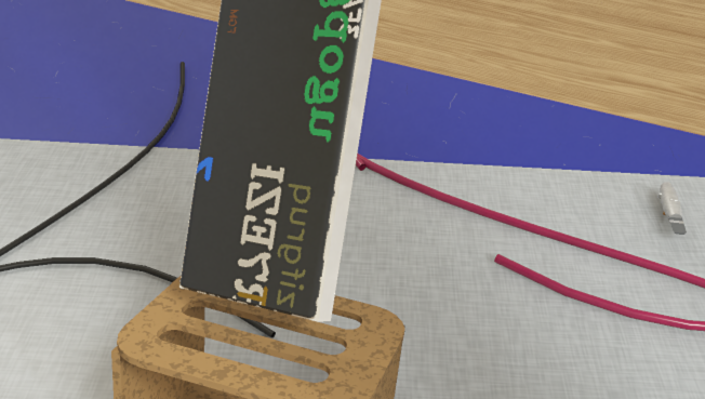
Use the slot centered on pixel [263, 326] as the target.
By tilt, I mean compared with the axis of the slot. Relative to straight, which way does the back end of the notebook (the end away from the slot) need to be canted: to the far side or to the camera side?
Camera side
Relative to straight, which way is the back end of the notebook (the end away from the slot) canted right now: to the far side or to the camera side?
Far side
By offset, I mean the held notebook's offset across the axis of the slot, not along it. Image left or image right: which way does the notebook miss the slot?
Image left
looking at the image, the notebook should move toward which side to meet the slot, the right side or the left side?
the right side
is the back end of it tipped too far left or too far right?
right
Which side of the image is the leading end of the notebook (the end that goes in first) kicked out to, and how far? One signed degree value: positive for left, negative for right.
6°
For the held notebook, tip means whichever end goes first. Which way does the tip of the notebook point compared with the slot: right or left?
Left
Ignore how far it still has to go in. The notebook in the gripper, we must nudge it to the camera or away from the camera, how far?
Away from the camera, 6.8 mm.
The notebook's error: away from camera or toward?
Toward the camera.
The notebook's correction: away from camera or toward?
Away from the camera.
